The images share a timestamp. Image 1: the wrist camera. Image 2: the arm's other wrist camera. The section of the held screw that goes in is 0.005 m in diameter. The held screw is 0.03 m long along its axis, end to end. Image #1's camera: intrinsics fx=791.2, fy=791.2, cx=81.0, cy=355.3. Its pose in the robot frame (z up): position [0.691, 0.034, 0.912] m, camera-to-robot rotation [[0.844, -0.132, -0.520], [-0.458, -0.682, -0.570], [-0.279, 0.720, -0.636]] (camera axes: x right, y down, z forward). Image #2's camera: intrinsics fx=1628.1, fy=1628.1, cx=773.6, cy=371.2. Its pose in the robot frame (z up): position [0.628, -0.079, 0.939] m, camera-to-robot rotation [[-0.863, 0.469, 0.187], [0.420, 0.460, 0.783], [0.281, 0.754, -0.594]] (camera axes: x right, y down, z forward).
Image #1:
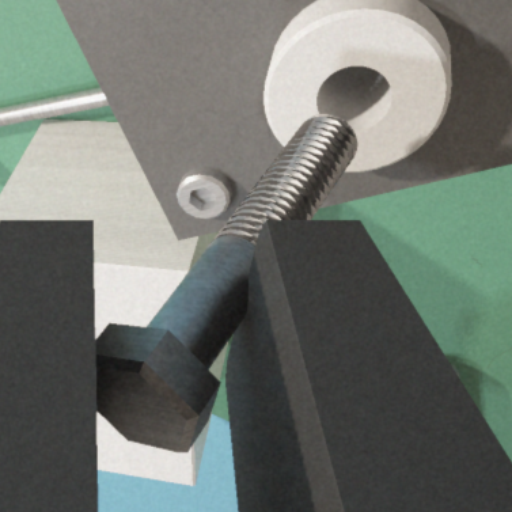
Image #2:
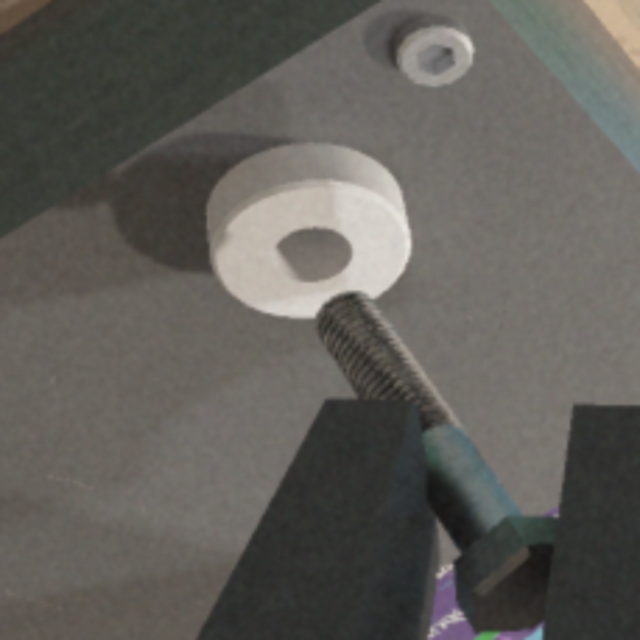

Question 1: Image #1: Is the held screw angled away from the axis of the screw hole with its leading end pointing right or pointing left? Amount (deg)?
17 degrees right
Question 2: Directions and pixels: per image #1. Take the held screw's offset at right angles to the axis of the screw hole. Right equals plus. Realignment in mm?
1.5 mm
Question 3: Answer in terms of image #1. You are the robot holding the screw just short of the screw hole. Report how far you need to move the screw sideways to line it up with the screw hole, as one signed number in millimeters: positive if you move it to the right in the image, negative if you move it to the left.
+1.5 mm
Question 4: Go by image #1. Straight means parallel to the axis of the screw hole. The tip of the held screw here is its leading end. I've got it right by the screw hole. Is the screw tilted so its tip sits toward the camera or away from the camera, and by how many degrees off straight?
Tip toward the camera, 2°
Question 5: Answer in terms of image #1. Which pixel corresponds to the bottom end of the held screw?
x=328, y=140
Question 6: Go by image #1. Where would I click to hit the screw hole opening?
x=353, y=99
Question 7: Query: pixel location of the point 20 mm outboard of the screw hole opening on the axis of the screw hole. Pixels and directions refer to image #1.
x=335, y=249
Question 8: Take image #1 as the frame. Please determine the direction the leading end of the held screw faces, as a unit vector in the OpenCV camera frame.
[0.55, -0.67, 0.50]
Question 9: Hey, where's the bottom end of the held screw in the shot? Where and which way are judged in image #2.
x=344, y=314
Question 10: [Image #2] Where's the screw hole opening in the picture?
x=313, y=255
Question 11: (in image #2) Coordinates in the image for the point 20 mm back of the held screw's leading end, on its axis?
x=461, y=489
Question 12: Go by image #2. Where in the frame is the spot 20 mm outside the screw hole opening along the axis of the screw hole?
x=345, y=457
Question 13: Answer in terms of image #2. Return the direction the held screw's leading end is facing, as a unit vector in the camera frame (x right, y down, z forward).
[-0.55, -0.62, 0.56]
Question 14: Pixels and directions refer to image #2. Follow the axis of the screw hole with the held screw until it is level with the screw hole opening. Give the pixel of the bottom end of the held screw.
x=333, y=251
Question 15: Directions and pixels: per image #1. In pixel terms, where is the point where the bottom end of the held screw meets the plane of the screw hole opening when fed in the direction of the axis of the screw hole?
x=334, y=97
